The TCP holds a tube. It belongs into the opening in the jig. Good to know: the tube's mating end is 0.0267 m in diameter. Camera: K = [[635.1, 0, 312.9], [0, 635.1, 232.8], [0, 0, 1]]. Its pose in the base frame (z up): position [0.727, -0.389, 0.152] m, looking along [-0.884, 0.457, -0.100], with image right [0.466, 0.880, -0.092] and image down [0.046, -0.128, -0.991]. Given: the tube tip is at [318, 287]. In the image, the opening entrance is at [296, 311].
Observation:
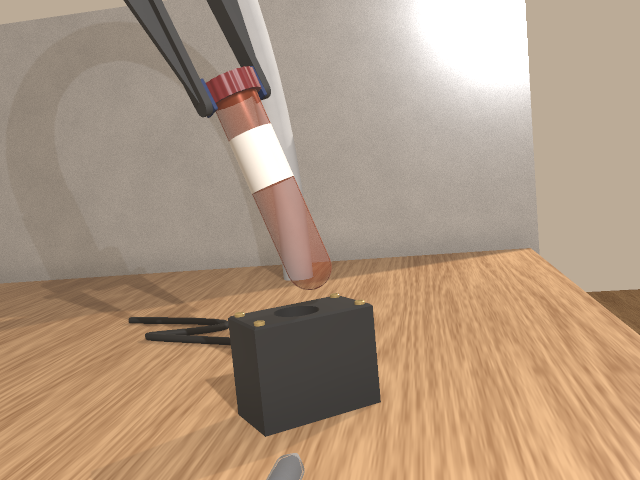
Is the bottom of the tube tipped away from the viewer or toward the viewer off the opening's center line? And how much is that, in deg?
3° toward
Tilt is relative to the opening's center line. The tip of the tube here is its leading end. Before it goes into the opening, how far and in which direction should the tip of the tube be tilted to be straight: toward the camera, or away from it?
3° away from the camera
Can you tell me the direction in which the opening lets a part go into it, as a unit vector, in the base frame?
[0.00, 0.00, -1.00]
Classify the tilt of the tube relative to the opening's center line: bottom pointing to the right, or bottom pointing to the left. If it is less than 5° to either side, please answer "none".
right
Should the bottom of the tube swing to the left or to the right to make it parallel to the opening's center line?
left
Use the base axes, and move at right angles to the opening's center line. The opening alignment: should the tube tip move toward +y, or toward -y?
-y
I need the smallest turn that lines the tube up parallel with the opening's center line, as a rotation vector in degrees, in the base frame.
[-15, 11, 0]
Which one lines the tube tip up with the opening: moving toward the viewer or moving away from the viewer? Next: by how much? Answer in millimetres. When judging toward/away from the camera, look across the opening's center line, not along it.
Unclear from this view: probably between 7.0 mm toward and 4.0 mm away. I'd look again from closer, or from another side.
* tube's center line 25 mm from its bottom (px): [300, 248]
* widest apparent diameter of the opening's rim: 46 px
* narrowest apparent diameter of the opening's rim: 10 px
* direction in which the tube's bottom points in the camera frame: [0.40, 0.91, 0.05]
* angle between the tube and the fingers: 5°
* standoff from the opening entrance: 12.1 mm
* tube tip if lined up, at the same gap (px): [294, 290]
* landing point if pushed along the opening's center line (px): [319, 307]
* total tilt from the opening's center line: 19°
